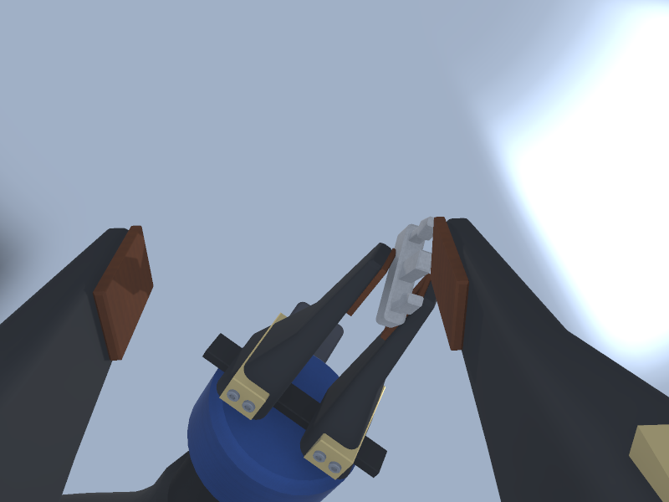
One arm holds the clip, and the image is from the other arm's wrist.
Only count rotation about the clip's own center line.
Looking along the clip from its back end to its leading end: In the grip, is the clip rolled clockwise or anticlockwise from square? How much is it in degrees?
19 deg clockwise
